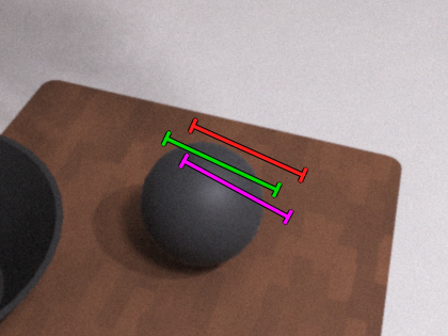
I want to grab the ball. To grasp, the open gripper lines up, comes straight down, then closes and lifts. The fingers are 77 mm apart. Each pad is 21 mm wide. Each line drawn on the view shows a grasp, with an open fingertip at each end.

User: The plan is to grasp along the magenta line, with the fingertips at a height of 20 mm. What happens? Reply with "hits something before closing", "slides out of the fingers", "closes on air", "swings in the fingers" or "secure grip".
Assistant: slides out of the fingers
